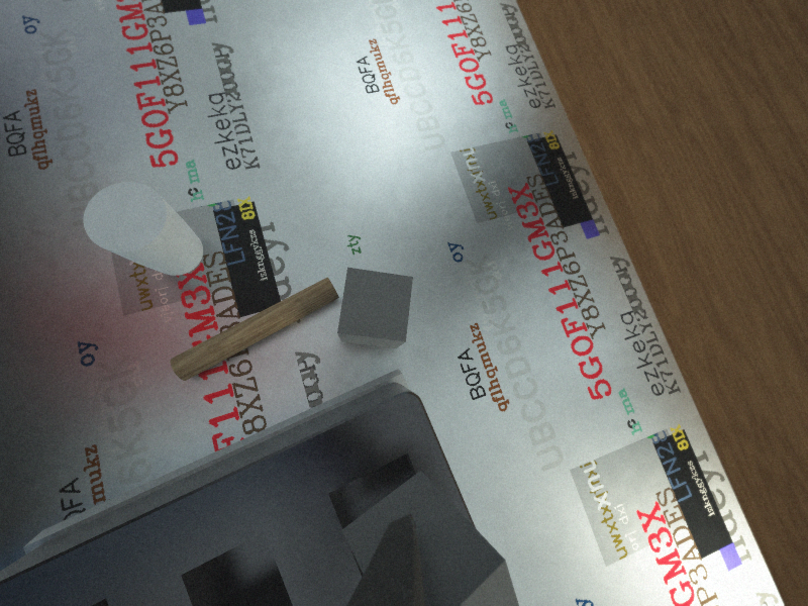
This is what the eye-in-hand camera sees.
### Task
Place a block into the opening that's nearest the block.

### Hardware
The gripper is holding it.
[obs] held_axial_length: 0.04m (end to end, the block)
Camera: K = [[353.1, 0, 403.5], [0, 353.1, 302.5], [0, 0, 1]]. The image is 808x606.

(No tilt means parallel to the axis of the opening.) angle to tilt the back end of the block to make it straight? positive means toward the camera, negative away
+22°

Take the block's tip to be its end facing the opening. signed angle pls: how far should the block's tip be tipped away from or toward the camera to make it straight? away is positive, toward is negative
+22°

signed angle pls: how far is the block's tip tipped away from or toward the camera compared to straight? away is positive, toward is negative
-22°

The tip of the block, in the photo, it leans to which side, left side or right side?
left

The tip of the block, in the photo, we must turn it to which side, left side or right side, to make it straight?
right

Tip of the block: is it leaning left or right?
Left.

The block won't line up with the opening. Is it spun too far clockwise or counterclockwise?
It's spun 2° too far counterclockwise.

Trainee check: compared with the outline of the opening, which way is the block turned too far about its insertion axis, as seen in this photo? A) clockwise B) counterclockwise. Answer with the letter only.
B

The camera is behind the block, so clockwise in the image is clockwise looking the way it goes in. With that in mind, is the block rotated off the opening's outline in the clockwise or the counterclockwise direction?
It's rotated off in the counterclockwise direction.

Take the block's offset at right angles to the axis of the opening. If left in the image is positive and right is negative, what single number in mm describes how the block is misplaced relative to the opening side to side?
-2.5 mm

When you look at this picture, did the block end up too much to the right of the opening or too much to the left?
right

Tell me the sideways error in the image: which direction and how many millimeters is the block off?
Right, 2.5 mm
